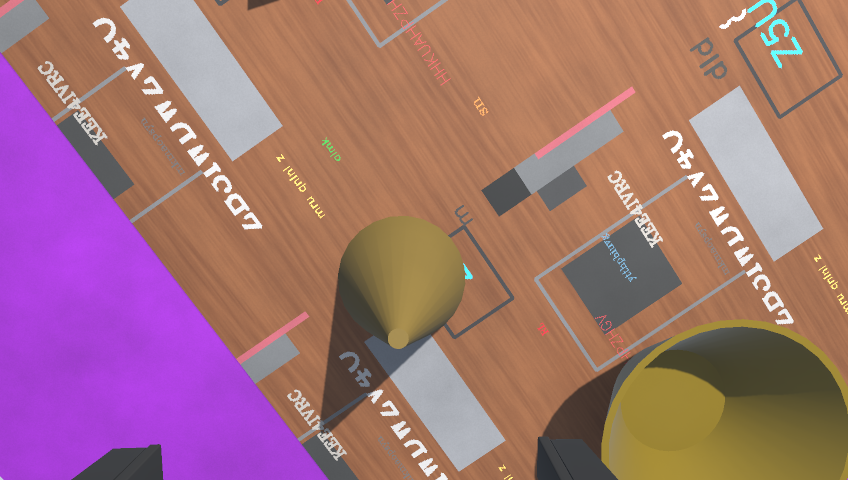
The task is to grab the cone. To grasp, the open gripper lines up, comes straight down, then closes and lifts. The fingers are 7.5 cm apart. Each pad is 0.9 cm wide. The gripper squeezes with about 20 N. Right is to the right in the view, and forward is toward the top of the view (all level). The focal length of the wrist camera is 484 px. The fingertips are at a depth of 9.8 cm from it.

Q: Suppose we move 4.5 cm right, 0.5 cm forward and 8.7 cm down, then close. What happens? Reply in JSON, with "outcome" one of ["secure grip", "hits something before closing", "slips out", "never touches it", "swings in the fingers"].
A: {"outcome": "hits something before closing"}

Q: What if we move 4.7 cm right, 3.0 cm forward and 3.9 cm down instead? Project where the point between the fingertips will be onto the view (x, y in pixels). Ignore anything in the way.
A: (537, 275)
